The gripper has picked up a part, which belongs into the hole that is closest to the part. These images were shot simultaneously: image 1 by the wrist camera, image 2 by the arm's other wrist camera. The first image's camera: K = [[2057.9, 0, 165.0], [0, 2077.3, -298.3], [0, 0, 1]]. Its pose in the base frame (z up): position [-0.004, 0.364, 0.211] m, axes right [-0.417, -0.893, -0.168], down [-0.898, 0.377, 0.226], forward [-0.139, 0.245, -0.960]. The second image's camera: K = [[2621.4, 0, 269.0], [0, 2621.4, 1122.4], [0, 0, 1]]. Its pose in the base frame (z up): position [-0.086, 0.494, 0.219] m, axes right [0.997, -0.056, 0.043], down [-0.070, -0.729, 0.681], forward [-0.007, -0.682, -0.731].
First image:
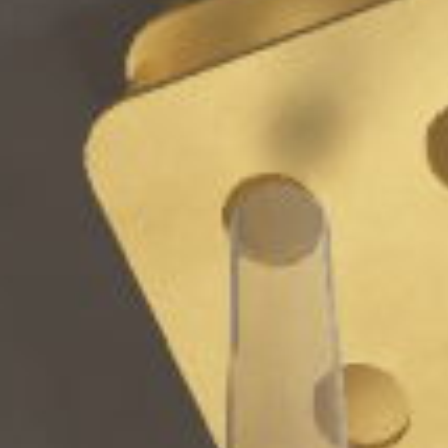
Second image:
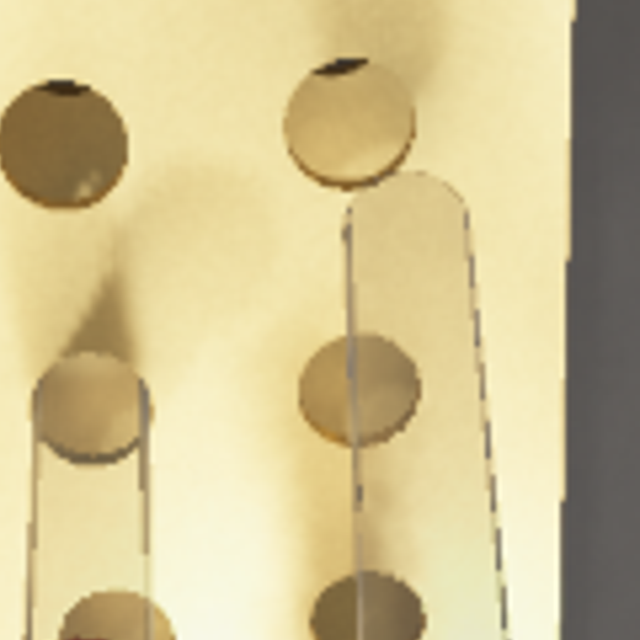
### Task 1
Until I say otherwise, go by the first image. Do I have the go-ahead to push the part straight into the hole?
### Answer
Not yet. Tilt the part's tail end 7 degrees left and 2 degrees to the far side, pivoting on its tip. Move the part 0.7 mm left and 4.4 mm to the far side. Then guide it straight in.
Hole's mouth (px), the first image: [272, 220]
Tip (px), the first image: [279, 225]
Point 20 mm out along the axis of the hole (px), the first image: [243, 333]
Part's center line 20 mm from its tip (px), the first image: [283, 346]
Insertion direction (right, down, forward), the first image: [0.17, -0.23, 0.96]
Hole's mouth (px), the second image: [350, 125]
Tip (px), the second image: [405, 222]
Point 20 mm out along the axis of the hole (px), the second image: [370, 250]
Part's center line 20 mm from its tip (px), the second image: [417, 395]
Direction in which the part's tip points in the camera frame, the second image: [0.00, -0.77, 0.64]
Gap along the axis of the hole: 9.0 mm
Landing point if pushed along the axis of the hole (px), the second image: [395, 167]
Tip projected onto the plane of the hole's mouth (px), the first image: [290, 179]
